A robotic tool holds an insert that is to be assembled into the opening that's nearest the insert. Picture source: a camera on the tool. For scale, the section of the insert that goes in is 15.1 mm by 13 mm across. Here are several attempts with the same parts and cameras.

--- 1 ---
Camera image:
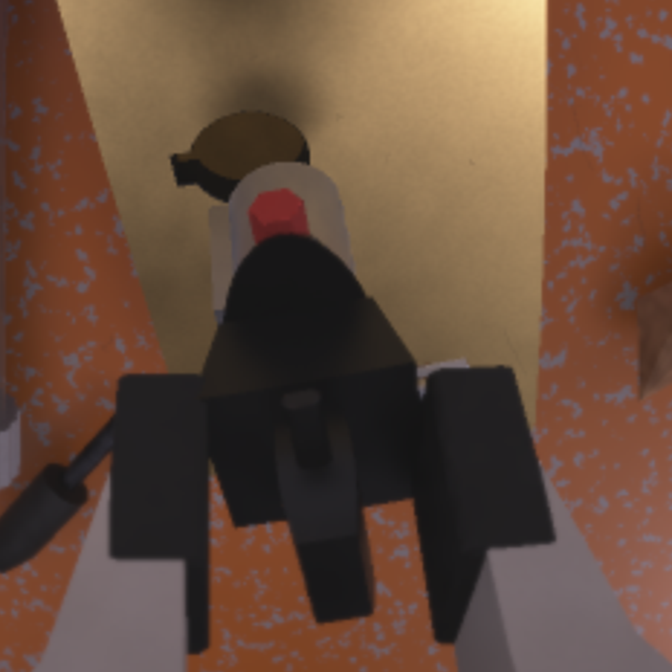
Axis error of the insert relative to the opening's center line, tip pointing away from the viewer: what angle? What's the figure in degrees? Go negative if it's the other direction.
2
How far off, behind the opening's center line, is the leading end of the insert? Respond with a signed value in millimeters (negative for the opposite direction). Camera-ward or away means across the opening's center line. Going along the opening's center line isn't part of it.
-0.5
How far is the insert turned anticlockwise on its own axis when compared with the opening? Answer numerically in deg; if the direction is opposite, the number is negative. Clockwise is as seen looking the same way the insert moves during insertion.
1
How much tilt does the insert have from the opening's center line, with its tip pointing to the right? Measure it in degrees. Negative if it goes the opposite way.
-2
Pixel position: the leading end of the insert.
(284, 204)

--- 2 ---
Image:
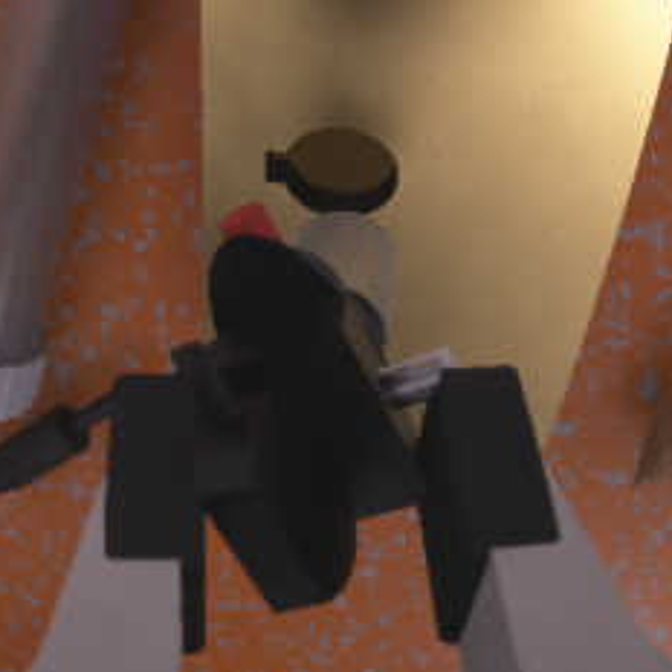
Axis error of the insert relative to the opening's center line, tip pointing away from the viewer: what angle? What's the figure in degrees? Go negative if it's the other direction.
15
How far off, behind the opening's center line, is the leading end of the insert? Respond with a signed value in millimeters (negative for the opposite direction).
2.1
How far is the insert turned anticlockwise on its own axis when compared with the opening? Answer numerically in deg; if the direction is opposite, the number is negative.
31
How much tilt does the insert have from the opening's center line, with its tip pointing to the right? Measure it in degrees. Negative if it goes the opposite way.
3
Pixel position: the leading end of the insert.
(344, 257)

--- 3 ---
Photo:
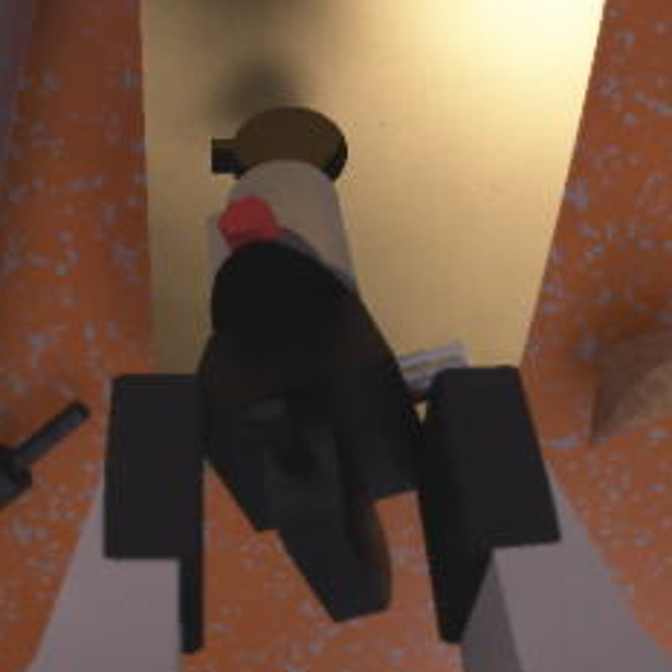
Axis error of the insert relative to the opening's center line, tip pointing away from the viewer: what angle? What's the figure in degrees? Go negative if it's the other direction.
0
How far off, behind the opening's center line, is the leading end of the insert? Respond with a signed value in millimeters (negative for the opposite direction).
-1.5
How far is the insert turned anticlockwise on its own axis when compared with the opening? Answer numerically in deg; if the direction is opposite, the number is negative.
21
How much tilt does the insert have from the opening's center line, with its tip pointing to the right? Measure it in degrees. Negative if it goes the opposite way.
-3
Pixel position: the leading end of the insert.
(281, 203)

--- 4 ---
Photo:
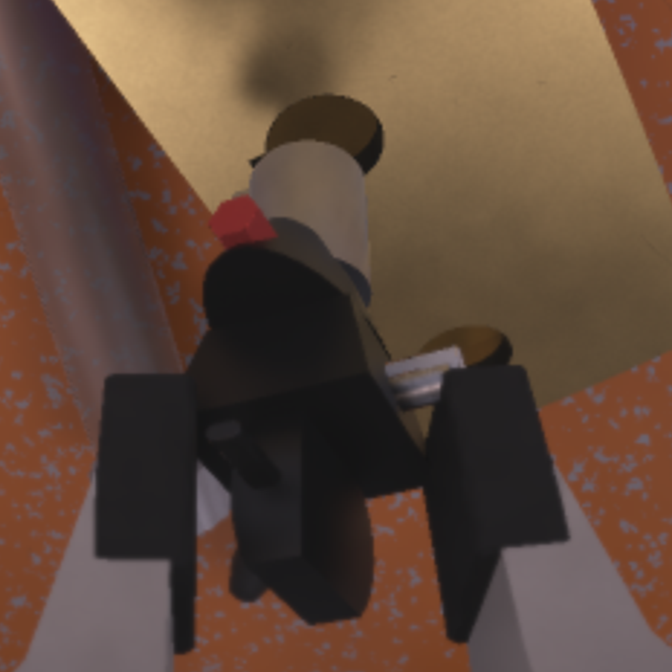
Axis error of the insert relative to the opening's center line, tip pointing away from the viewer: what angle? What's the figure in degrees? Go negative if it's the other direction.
-5
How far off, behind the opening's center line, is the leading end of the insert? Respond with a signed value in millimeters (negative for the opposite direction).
-3.8
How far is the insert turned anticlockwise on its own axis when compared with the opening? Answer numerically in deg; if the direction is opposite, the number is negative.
-4
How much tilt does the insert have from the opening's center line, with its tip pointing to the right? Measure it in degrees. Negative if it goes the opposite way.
5
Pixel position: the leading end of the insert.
(307, 181)

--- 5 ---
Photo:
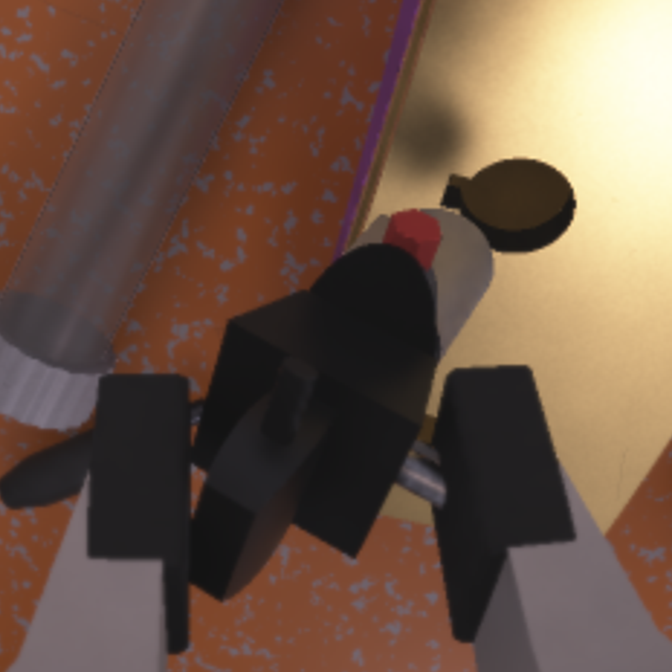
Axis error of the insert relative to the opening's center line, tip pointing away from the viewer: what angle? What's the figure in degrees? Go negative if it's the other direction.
8
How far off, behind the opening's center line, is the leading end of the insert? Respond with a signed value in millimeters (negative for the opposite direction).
-2.2
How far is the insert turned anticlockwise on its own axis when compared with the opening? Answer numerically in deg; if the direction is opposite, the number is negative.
-1
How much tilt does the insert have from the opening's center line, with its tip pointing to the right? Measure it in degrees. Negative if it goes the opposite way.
19
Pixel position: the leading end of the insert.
(442, 255)

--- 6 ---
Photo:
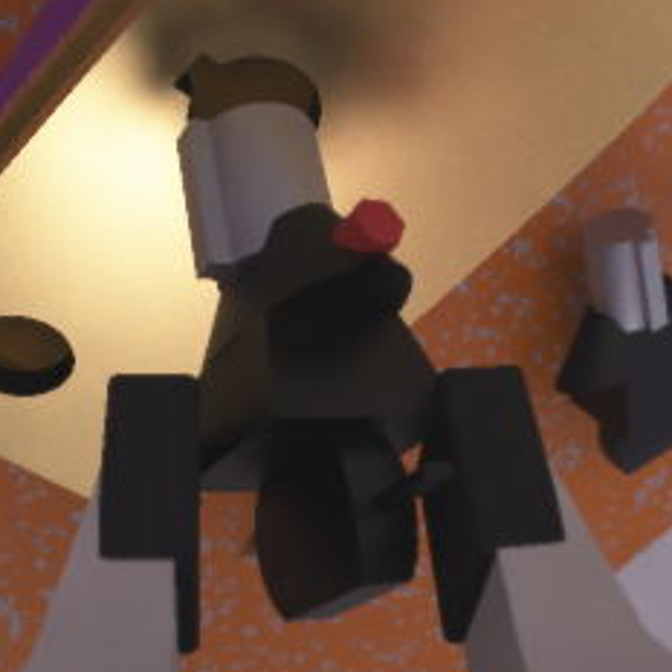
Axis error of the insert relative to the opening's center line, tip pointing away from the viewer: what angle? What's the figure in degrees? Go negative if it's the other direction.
-23
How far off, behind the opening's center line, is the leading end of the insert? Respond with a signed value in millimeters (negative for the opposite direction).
0.4
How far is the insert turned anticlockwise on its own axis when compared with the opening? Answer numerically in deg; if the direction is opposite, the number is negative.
18
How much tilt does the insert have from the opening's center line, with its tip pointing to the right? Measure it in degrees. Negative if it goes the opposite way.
-2
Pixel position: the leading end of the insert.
(254, 137)

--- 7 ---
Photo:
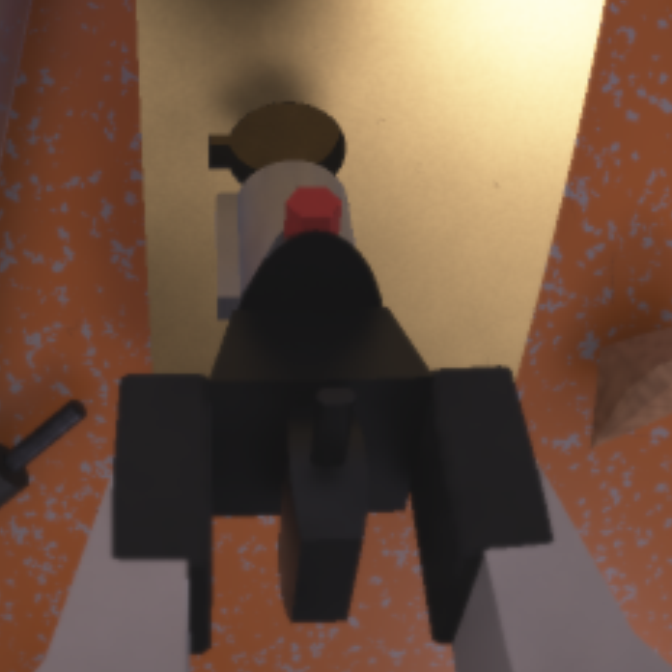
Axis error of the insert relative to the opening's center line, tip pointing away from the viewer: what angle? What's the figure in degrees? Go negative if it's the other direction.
0
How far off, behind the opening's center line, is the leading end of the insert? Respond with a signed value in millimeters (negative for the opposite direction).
0.0
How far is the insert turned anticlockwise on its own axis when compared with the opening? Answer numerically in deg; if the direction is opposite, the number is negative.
0
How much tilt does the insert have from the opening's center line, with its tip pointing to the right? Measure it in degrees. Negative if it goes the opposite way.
0
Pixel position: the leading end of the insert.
(291, 203)
